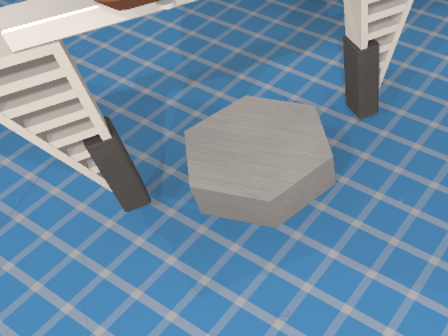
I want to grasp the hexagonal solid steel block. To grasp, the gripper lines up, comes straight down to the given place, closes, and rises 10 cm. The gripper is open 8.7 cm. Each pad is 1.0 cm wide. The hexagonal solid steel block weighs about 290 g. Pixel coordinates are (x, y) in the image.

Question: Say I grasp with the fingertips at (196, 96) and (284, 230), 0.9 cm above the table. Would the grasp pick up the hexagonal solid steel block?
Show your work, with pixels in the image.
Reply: Way in: clear.
The fingers overlap it by 0.6 cm from their tips.
Width at the pads: 5.4 cm
Once gripped, the pads press on it about 5° from head-on.
Weight: about 290 g
Center of mass: (260, 157), 0.8 cm horizontally from the middle of where it's gripped
The pads can hold that.
Answer: Yes.
